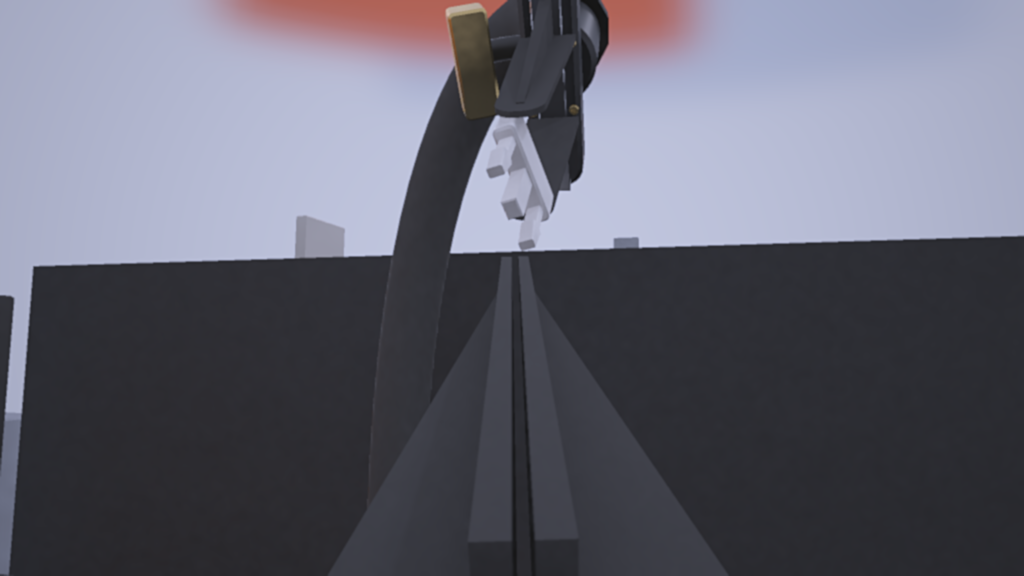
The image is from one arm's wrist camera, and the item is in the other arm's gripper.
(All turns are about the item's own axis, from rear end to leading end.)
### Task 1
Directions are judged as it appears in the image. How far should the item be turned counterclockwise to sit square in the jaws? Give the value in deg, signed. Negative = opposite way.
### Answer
-16

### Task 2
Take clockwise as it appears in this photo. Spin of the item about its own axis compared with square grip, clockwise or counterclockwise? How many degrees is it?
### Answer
counterclockwise, 16°
